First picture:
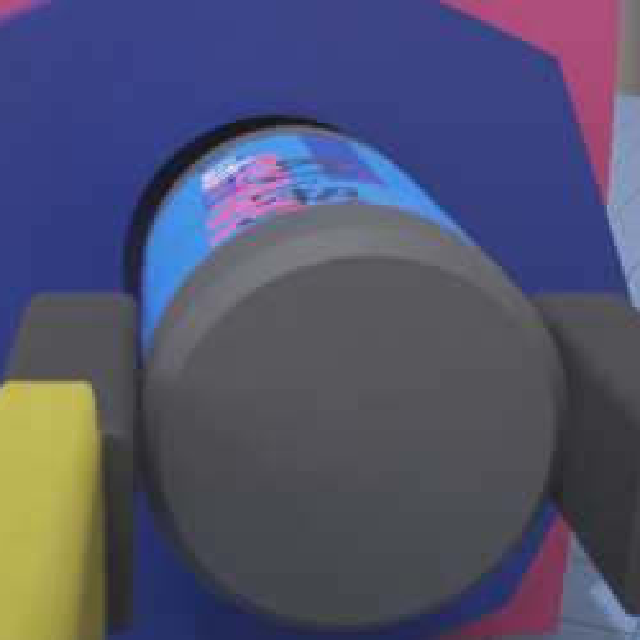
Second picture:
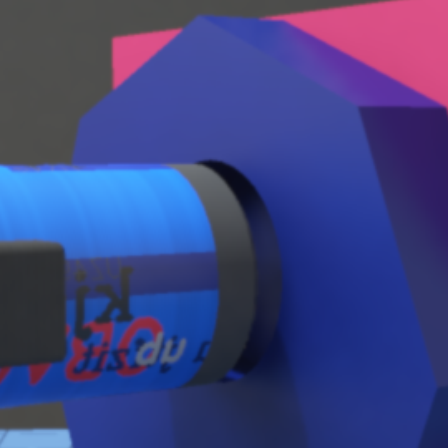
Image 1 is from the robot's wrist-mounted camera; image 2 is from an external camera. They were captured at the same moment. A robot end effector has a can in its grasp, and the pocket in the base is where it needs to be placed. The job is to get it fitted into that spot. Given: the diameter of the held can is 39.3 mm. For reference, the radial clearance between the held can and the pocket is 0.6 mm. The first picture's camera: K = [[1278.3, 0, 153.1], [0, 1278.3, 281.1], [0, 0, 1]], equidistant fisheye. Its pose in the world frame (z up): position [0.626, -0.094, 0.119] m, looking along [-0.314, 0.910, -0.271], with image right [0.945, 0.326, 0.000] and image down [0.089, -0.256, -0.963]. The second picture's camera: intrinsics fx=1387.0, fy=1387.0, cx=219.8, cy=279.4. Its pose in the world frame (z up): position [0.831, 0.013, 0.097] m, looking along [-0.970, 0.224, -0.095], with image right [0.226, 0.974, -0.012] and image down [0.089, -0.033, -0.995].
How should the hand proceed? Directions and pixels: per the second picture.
Tilt the can's tail end 4° towards the camera, pivoting on its leading end. Move the can 1.9 mm away from the camera. Then slide it straight in.
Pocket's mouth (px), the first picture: [272, 263]
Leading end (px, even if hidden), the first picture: [290, 270]
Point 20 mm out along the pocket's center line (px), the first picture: [300, 306]
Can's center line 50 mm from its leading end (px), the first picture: [344, 406]
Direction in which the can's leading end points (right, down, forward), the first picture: [0.00, -0.27, 0.96]
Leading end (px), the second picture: [203, 274]
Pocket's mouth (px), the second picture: [211, 271]
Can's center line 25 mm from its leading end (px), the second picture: [77, 282]
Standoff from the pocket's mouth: 3.2 mm
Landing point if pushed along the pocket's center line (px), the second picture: [217, 273]
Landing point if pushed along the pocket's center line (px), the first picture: [286, 264]
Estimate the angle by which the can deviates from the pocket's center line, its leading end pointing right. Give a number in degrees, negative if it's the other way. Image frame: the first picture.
4
